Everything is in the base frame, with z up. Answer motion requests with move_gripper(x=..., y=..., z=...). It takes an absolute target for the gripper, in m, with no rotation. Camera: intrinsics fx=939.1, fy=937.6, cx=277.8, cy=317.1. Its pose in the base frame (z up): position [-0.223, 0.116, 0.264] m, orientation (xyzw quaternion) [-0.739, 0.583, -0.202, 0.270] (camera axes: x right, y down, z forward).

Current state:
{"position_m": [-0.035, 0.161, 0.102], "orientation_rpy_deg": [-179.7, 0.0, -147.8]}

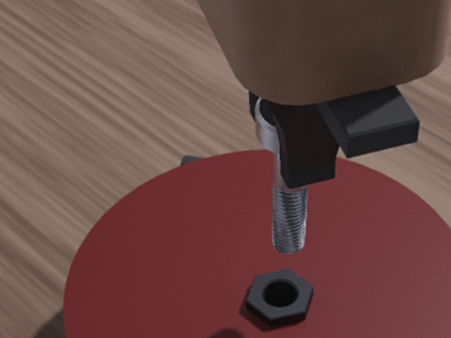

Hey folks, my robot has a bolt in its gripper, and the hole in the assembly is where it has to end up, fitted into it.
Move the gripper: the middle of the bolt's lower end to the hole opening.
move_gripper(x=-0.035, y=0.164, z=0.078)

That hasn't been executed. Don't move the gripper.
move_gripper(x=-0.035, y=0.161, z=0.102)
